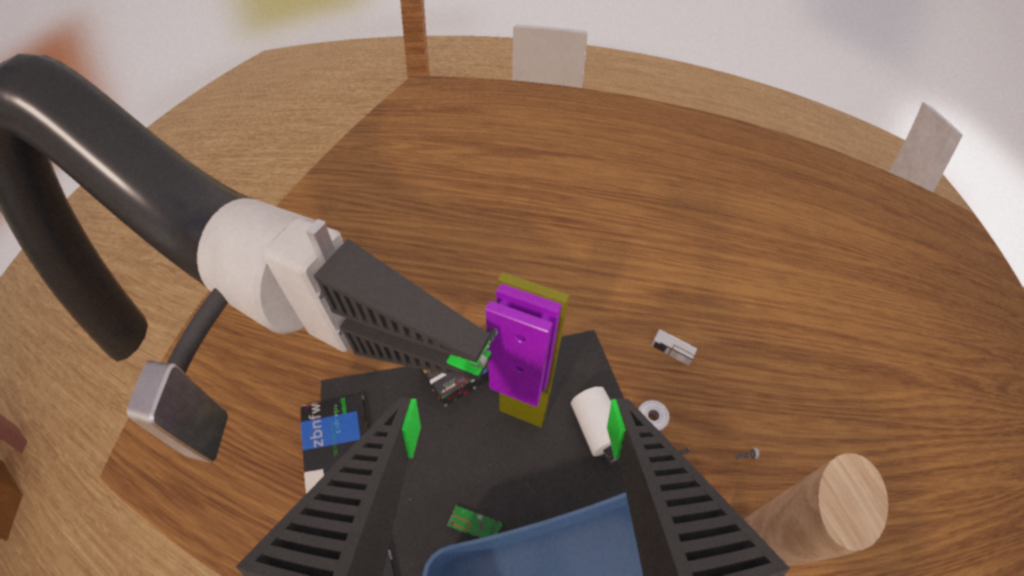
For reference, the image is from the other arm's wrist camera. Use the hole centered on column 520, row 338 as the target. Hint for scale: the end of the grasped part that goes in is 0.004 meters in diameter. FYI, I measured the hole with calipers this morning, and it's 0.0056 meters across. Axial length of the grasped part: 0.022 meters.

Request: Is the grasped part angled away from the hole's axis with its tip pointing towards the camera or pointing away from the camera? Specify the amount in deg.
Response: Can't tell exactly from this view: somewhere between 25° towards and 10° away. A closer look or another angle would help.
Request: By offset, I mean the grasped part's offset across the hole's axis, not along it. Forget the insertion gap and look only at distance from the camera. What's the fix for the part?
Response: Move it toward the camera.
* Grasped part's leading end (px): (494, 330)
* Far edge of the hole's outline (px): (518, 341)
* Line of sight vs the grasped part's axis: 59°
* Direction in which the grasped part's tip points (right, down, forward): [0.41, -0.68, 0.61]
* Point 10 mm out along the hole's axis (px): (512, 354)
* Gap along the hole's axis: 0.1 mm
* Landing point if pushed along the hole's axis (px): (494, 329)
